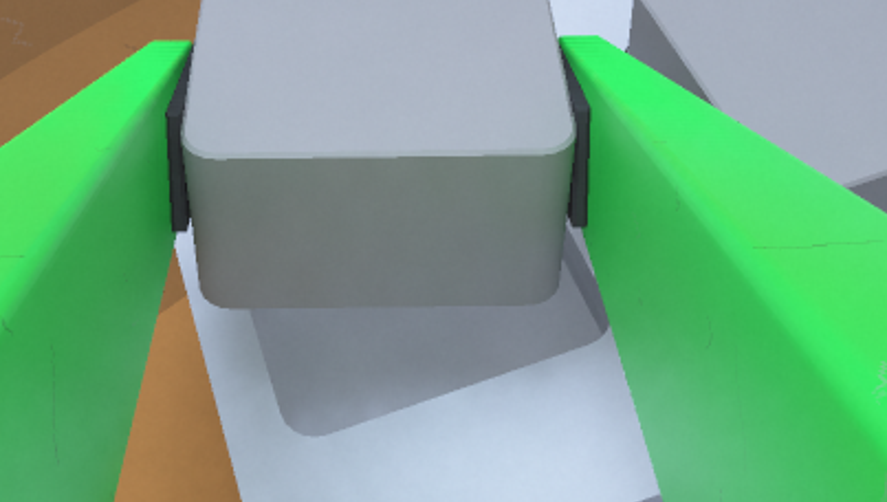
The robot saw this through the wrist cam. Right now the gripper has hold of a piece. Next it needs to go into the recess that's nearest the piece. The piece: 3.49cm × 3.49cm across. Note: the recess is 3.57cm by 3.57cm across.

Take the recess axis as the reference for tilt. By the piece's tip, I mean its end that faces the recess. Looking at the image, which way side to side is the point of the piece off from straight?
Left

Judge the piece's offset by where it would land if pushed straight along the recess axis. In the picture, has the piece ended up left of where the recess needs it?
Yes

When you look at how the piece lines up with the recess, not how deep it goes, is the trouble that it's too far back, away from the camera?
Yes

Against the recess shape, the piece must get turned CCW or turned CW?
CCW

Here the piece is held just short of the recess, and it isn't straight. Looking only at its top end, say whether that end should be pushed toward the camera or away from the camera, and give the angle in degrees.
Toward the camera, 9°

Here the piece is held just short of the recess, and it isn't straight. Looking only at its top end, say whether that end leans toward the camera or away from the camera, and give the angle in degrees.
Away from the camera, 9°
